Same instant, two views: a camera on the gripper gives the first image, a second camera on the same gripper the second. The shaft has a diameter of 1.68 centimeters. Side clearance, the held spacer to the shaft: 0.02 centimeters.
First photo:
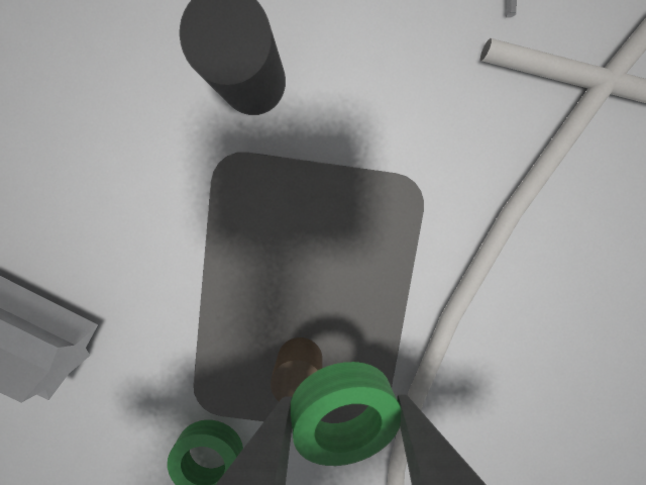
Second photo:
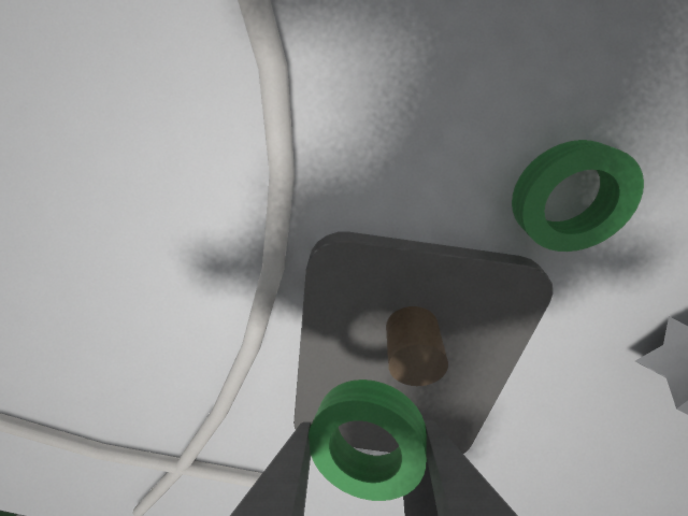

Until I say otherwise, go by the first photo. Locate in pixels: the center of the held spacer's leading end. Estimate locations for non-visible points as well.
(341,400)
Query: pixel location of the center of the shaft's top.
(296,384)
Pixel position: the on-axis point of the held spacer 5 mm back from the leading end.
(345,417)
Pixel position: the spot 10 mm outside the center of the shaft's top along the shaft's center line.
(293,404)
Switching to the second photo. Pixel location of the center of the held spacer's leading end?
(370,426)
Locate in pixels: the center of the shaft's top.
(418,366)
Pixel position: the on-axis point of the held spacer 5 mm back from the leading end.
(367,441)
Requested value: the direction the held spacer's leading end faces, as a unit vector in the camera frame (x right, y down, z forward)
[0.23, -0.25, 0.94]
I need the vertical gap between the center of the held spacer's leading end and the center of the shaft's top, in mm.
15.8 mm
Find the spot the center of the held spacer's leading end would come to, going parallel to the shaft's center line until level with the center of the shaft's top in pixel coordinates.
(370,376)
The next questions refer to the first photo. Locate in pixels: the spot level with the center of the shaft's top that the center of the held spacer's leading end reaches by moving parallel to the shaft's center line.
(338,369)
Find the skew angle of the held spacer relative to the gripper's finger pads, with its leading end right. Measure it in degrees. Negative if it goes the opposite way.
-11
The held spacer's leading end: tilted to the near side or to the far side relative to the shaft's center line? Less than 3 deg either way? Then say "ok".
near side
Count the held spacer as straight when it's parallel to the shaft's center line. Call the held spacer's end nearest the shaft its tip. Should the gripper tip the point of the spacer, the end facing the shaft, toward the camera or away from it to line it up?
Away from it
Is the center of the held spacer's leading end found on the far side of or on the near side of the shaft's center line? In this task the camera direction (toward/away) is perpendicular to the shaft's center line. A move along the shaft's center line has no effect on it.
near side
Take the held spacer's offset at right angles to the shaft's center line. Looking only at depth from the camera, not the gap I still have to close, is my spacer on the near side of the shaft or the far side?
It's on the near side.
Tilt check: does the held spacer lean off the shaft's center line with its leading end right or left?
left
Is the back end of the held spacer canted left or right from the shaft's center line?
right
